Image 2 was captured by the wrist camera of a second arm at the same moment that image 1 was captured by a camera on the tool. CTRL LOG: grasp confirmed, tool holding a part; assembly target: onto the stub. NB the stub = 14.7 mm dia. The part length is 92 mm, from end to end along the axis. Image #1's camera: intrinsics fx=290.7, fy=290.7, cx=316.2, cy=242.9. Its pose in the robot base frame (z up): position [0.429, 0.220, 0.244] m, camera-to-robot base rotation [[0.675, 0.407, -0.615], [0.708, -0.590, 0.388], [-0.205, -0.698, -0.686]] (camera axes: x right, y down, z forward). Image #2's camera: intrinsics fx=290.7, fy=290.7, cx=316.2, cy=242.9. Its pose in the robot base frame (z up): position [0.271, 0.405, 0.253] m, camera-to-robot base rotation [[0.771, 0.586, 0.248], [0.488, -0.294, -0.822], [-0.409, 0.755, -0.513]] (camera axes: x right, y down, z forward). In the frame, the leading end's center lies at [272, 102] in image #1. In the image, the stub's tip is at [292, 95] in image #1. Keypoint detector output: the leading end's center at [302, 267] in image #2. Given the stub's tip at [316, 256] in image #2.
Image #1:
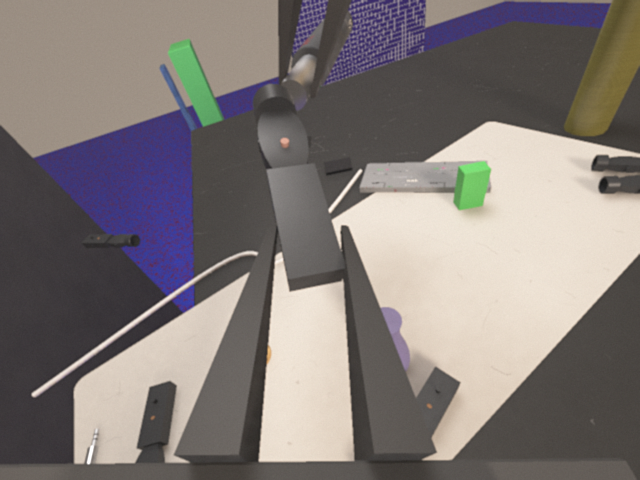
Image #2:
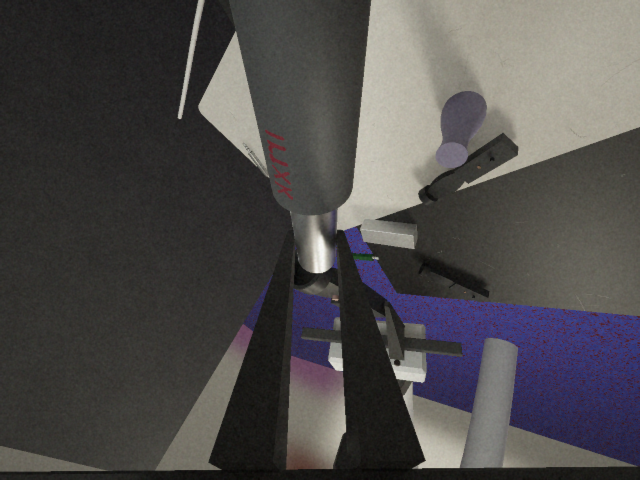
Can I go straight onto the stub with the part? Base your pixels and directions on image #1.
Not yet. Swing the part's rear end 25 degrees to the left and 13 degrees toward the top of the picture, pivoting on its leading end. Move the part 6.6 mm to the right. Then guide it straight on.
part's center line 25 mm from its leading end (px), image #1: [282, 139]
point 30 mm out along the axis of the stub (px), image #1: [273, 123]
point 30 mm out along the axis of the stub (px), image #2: [318, 289]
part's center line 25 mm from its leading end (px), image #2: [328, 282]
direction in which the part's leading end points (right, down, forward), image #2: [-0.48, -0.37, -0.79]
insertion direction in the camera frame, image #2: [-0.03, -0.55, -0.83]
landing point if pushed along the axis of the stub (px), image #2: [300, 254]
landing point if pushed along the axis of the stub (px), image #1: [279, 94]

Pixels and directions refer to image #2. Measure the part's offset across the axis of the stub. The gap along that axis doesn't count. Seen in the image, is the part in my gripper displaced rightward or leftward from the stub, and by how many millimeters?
Leftward, 6.4 mm

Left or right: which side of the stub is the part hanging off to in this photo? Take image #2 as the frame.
left
